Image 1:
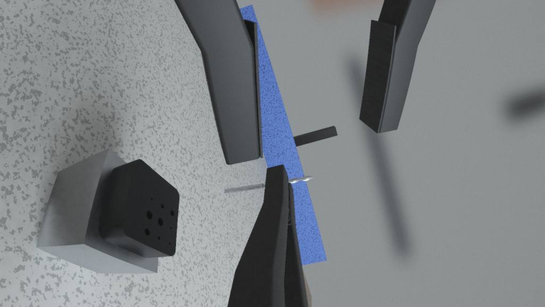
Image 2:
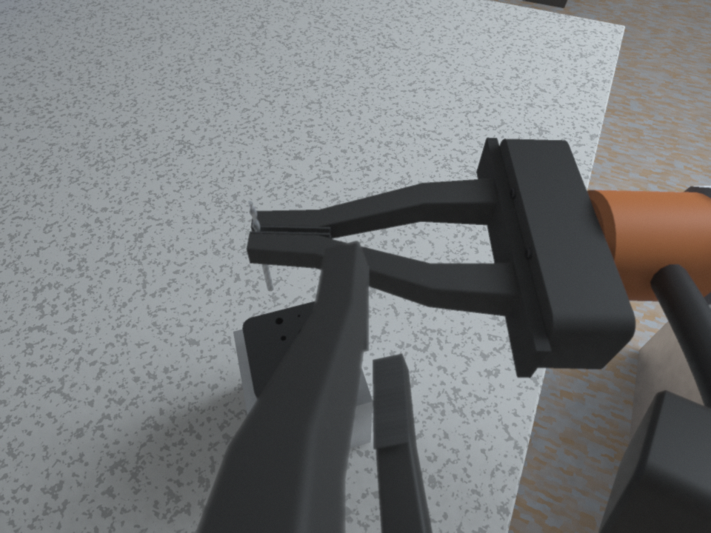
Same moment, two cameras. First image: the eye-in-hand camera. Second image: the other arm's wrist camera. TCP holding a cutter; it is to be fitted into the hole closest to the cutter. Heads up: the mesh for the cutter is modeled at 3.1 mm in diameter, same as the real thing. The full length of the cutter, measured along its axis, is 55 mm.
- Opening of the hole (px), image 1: (162, 206)
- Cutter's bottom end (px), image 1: (225, 191)
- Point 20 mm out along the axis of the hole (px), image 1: (184, 201)
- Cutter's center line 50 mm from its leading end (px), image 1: (304, 178)
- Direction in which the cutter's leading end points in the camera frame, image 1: [-0.98, 0.18, 0.10]
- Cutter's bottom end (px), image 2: (270, 289)
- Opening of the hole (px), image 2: (283, 338)
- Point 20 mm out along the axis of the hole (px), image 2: (278, 320)
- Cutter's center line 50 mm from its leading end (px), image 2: (252, 212)
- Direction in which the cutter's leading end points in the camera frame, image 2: [0.02, 0.69, 0.73]
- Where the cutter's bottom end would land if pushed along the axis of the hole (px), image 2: (283, 338)
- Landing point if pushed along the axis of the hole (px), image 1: (161, 206)
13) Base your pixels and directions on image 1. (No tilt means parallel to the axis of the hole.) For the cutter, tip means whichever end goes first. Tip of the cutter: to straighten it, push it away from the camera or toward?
Away
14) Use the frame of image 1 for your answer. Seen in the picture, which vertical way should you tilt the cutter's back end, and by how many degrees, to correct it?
Up, 4°
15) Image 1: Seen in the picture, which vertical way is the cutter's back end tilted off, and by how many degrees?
Down, 4°
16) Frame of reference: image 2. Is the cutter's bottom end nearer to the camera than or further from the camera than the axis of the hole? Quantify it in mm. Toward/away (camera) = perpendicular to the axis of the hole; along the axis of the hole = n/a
Nearer, 0.6 mm
